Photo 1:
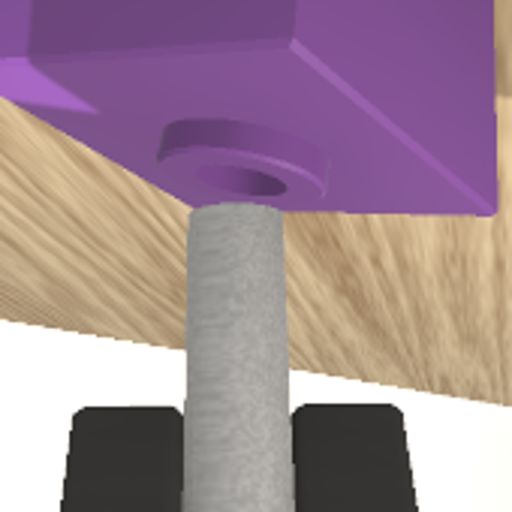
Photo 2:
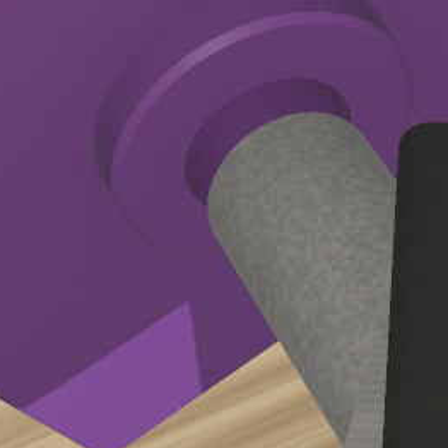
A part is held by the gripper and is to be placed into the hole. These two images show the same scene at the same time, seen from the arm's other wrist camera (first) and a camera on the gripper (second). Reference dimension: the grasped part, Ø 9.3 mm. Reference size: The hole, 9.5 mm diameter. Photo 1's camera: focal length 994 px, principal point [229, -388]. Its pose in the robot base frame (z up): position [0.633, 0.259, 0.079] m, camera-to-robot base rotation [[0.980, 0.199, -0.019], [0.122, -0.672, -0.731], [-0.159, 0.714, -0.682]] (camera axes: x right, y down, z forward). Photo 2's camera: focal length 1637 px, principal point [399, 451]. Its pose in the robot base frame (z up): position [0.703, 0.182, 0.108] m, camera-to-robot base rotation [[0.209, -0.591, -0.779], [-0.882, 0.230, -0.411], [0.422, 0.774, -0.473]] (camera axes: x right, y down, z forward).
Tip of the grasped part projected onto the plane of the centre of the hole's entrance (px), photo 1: [240, 180]
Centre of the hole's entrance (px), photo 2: [269, 147]
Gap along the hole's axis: 3 mm
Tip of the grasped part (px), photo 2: [291, 189]
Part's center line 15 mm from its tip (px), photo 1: [237, 413]
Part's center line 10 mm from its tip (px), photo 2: [371, 308]
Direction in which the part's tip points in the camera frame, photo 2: [-0.43, -0.67, 0.61]
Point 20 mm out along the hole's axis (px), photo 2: [432, 440]
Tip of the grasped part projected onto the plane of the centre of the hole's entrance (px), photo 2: [268, 148]
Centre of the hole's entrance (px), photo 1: [240, 180]
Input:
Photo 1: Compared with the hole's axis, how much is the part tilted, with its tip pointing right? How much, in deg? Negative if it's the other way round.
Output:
-9.6
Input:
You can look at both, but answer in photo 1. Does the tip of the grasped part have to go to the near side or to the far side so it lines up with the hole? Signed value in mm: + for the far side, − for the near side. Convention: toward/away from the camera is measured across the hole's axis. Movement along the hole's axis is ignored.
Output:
0
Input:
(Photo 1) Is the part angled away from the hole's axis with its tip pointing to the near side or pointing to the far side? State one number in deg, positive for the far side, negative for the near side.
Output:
0.7
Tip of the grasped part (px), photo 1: [235, 215]
